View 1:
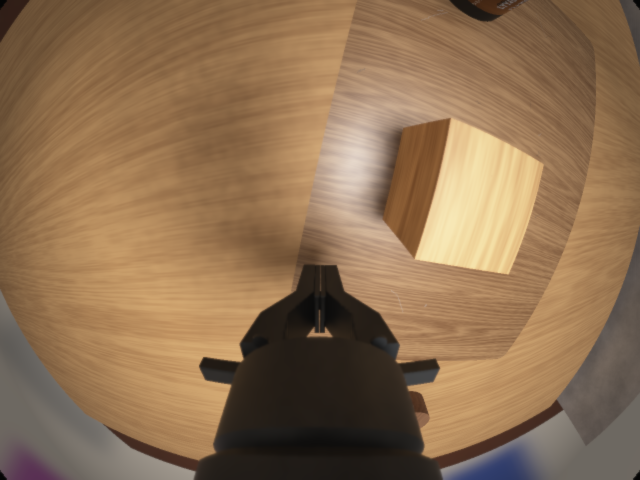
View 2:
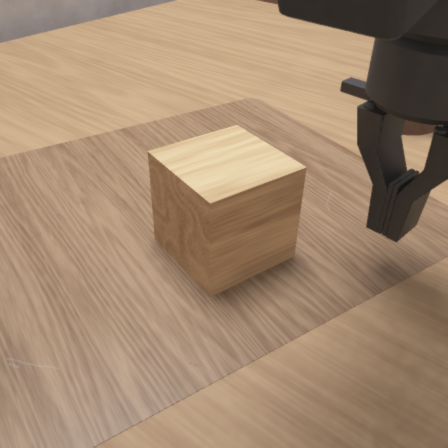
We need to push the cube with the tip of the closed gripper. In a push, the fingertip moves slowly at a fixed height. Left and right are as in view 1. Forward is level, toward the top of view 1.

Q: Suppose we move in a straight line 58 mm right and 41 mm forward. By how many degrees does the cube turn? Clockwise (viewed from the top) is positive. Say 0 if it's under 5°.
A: 0

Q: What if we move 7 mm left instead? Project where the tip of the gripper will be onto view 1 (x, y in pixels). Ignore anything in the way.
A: [308, 282]

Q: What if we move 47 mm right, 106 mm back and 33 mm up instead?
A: [383, 420]
